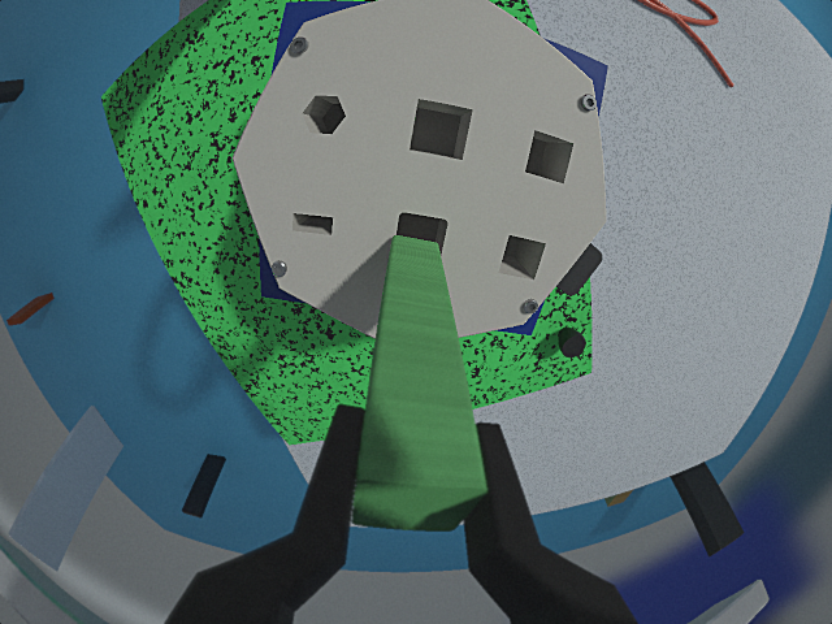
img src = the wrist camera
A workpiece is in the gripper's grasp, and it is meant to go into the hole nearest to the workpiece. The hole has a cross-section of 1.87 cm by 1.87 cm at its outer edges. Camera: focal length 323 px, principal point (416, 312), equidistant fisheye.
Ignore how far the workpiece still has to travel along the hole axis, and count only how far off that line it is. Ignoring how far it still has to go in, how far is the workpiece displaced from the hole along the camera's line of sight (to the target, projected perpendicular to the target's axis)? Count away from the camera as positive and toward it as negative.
+8.0 mm

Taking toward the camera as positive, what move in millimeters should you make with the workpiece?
8.0 mm

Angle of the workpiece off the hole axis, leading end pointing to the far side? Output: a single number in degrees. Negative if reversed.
-2

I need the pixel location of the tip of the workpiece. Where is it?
(411, 260)

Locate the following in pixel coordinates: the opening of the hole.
(420, 238)

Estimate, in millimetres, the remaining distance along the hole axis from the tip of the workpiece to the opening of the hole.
1.6 mm

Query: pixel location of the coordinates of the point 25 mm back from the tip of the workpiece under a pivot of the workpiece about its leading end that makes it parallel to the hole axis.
(411, 287)

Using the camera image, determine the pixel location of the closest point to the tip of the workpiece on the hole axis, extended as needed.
(420, 240)

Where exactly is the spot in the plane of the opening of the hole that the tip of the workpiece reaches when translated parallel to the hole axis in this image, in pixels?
(411, 258)
